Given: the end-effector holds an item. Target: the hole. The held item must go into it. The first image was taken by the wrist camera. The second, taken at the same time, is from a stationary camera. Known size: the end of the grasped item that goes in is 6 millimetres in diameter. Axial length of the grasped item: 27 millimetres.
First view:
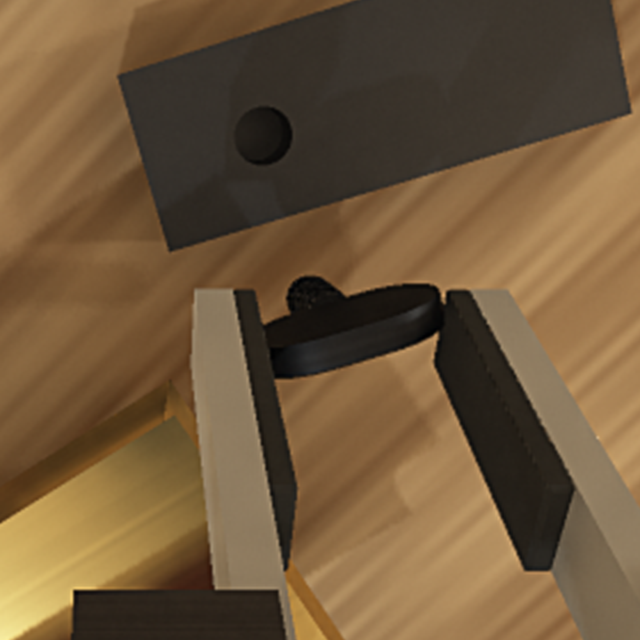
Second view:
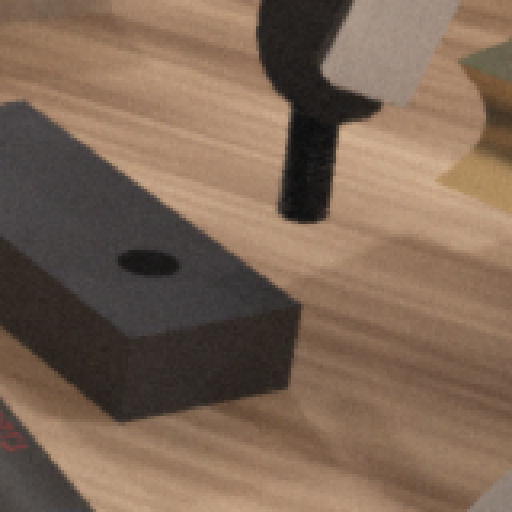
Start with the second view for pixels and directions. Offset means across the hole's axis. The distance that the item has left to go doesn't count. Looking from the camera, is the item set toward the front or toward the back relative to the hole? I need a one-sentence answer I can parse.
It is set toward the back.
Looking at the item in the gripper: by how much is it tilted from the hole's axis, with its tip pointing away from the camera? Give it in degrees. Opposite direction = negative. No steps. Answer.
-1
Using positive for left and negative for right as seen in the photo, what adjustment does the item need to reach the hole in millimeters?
+16 mm
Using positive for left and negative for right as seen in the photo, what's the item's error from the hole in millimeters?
-16 mm
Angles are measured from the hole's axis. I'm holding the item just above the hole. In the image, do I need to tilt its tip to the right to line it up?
No
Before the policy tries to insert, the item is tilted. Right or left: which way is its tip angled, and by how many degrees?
Right, 2 degrees
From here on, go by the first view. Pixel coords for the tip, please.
(309, 297)
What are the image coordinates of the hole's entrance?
(263, 136)
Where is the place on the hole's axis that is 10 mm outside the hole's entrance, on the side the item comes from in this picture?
(273, 140)
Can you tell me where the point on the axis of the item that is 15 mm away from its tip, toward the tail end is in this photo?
(335, 321)
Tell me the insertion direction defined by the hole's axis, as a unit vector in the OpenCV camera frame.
[0.01, -0.25, 0.97]
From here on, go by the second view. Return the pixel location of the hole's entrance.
(149, 262)
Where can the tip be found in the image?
(302, 214)
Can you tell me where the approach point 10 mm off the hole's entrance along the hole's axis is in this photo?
(160, 180)
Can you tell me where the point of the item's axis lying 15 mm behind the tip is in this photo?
(319, 88)
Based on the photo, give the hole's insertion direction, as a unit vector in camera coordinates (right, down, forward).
[-0.05, 0.82, 0.57]
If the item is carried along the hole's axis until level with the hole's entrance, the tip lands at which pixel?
(299, 234)
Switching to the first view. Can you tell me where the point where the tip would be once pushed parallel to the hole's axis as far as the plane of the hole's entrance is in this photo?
(306, 294)
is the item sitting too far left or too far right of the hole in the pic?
too far right
